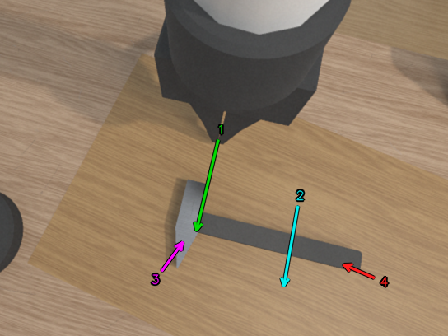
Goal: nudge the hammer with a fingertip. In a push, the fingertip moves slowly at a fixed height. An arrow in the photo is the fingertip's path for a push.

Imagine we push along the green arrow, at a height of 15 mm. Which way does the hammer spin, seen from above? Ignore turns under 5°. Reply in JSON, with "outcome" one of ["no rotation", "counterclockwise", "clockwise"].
{"outcome": "no rotation"}
